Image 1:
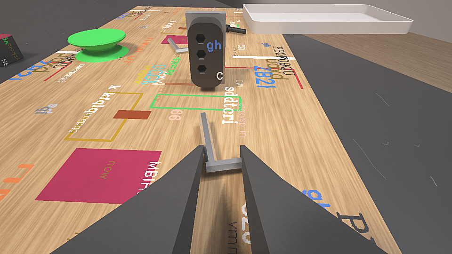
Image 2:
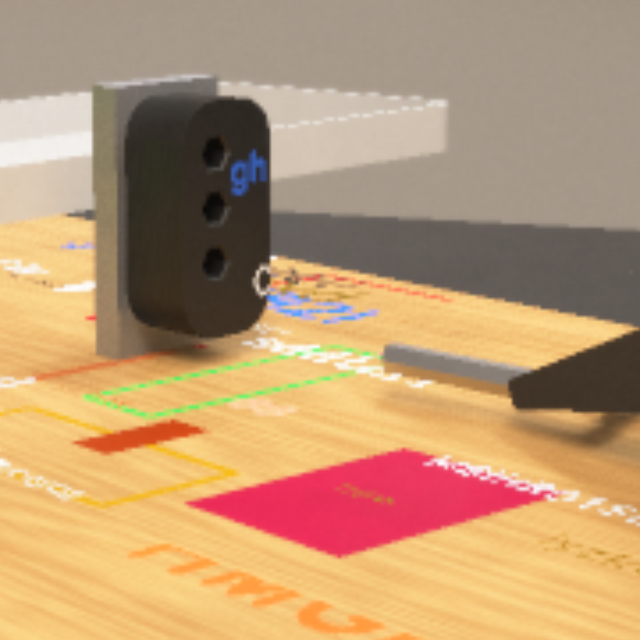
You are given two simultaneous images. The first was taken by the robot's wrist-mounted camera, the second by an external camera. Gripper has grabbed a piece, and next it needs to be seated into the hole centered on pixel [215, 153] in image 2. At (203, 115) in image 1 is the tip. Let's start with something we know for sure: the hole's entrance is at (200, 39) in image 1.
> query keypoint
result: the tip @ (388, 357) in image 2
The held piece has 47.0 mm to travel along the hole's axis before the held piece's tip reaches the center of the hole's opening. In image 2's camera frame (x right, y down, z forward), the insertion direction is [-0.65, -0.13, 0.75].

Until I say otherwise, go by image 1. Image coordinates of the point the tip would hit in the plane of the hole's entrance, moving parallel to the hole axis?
(205, 84)

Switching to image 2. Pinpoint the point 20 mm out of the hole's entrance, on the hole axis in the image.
(283, 162)

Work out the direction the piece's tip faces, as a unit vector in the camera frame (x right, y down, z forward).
[-0.76, -0.15, 0.64]

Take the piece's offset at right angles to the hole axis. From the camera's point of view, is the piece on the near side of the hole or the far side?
The far side.

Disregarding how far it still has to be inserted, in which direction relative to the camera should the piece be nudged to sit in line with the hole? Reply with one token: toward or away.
toward

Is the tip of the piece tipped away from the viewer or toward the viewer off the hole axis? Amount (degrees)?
toward, 9°

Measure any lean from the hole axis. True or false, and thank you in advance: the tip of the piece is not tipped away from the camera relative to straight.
True

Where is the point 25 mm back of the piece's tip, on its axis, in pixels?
(497, 378)

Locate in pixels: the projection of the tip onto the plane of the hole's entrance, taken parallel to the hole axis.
(224, 322)

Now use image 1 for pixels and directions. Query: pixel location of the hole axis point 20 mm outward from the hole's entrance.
(198, 47)

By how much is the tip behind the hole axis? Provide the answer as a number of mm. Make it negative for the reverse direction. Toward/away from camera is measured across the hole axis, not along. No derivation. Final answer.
37

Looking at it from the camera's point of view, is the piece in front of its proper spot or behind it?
behind
